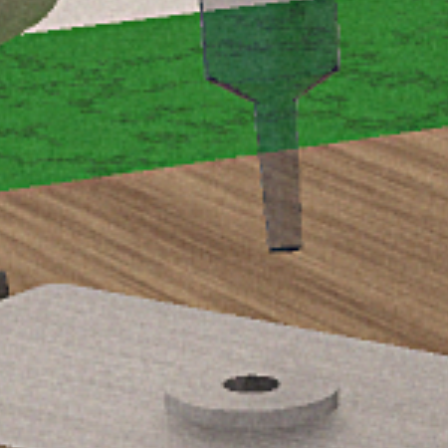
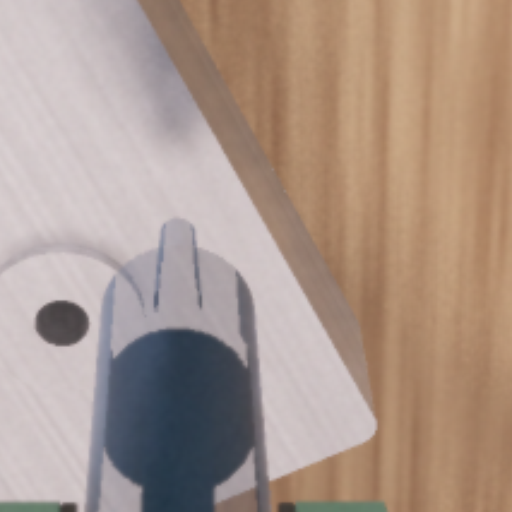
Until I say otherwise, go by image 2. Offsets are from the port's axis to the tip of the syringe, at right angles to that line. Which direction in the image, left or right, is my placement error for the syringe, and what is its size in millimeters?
Right, 12 mm
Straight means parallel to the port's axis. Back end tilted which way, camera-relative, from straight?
Toward the camera.
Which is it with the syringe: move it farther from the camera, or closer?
Move it farther from the camera, 17 mm.
